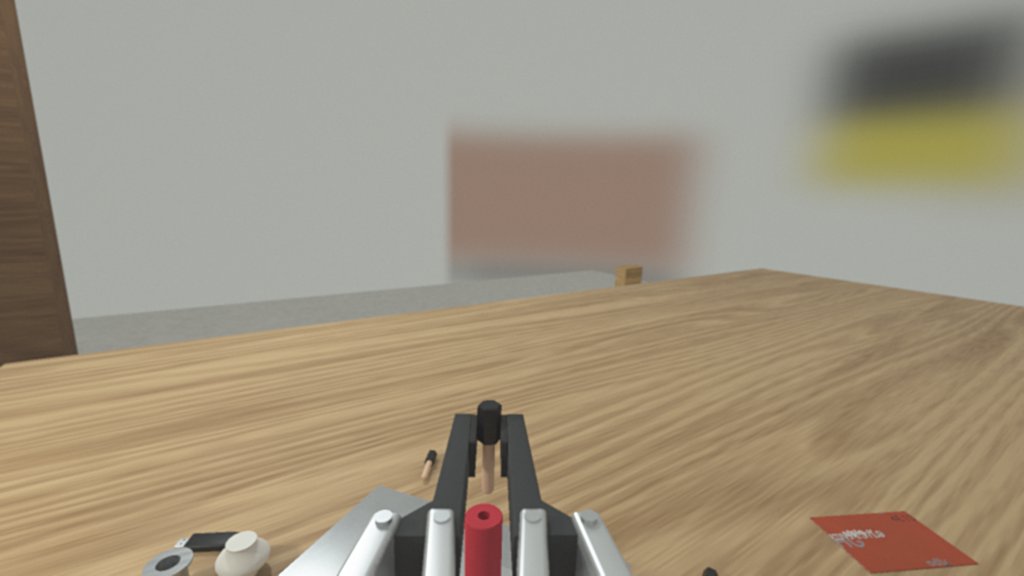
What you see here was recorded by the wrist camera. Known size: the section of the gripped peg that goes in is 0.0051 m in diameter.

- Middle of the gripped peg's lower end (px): [487, 493]
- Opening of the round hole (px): [483, 515]
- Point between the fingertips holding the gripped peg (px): [488, 430]
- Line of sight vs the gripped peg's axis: 53.8 deg
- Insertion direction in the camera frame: [-0.03, 0.98, 0.21]
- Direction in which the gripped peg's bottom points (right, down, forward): [-0.03, 0.98, 0.21]
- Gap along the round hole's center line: 11.3 mm
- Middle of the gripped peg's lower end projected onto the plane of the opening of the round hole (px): [487, 517]
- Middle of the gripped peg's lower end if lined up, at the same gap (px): [484, 491]
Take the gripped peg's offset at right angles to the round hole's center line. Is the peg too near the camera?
Yes
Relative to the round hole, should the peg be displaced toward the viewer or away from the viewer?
Away from the viewer
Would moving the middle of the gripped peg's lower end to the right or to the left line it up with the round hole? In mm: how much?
Left, 1.5 mm
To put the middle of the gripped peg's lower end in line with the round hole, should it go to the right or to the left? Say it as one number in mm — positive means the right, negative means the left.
-1.5
